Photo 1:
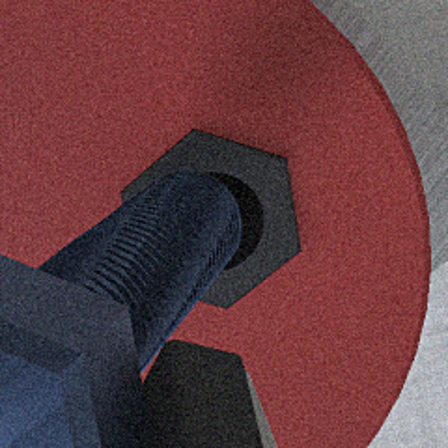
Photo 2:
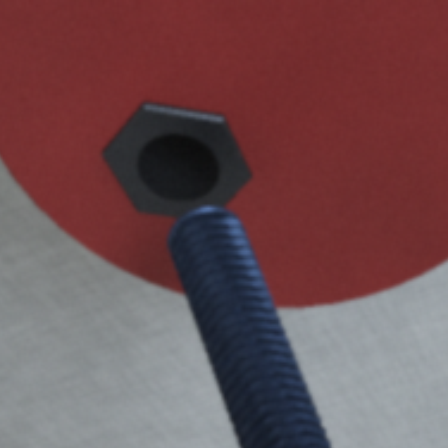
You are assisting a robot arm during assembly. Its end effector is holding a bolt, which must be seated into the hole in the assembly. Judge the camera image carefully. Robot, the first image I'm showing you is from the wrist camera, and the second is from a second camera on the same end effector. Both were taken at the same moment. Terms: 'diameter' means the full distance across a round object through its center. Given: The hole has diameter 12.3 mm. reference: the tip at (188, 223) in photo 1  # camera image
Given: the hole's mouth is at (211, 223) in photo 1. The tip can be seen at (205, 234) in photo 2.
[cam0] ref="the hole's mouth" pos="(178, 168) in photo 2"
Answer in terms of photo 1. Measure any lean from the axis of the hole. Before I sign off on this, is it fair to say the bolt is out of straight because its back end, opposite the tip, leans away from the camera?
No

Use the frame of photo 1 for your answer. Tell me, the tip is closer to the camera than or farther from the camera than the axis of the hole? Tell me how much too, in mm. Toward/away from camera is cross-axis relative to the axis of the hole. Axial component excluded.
3.6 mm closer

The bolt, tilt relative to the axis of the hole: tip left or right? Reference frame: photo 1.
Right

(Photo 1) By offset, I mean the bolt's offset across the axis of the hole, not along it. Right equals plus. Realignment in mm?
2.5 mm

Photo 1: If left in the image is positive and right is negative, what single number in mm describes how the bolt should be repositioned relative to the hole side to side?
-2.5 mm

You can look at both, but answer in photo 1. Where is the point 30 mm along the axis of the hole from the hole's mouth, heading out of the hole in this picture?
(224, 313)

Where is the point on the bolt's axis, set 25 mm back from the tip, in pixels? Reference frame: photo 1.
(132, 278)

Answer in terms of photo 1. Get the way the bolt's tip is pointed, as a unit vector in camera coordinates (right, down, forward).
[0.35, -0.29, 0.89]

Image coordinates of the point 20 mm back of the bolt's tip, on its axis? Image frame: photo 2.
(243, 337)

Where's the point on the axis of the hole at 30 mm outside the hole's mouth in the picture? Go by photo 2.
(182, 318)

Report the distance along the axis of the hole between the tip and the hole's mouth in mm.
10.9 mm

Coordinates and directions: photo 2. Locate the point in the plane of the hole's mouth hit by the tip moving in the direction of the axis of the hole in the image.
(203, 184)

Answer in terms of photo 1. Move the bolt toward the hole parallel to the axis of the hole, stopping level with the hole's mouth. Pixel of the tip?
(186, 196)

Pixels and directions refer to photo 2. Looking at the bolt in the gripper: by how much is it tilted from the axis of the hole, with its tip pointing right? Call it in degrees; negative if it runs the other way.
-14

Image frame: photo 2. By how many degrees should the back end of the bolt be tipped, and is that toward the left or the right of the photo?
14°, toward the left.

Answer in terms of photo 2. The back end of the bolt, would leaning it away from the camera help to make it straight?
No
